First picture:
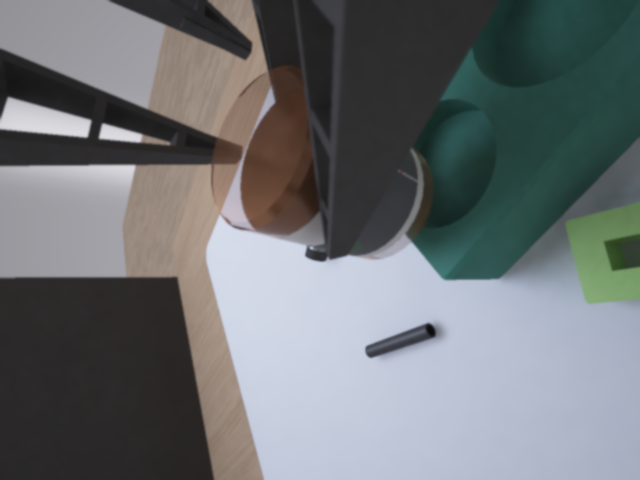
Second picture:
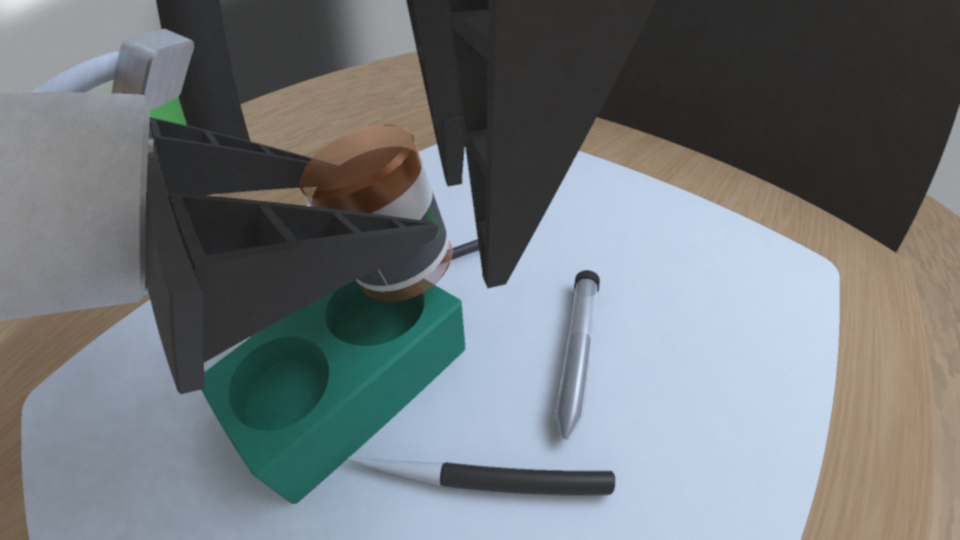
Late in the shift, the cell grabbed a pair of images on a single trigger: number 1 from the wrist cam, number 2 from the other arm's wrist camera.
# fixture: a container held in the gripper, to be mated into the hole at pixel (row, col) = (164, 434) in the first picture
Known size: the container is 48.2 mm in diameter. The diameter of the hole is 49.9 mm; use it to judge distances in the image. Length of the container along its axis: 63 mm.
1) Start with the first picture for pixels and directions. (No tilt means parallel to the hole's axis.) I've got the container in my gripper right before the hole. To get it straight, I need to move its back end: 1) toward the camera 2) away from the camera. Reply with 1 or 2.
2
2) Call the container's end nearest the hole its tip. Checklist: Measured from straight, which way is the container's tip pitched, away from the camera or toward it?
The tip is pitched 8° away from the camera.
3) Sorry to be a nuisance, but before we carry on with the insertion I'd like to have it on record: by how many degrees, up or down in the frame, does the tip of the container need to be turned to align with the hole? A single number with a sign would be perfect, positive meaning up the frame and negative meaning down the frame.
+10°
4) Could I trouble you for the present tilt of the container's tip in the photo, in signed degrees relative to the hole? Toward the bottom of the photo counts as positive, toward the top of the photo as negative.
+10°
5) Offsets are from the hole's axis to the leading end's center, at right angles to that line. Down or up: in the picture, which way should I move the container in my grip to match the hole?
up
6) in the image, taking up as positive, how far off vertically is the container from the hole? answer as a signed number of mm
-18 mm
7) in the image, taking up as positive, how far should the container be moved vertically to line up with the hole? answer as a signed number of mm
+18 mm
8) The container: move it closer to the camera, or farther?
Closer
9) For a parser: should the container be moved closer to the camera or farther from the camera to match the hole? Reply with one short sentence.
It should be moved closer to the camera.
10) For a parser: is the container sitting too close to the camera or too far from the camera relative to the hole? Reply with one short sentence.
It is too far from the camera.
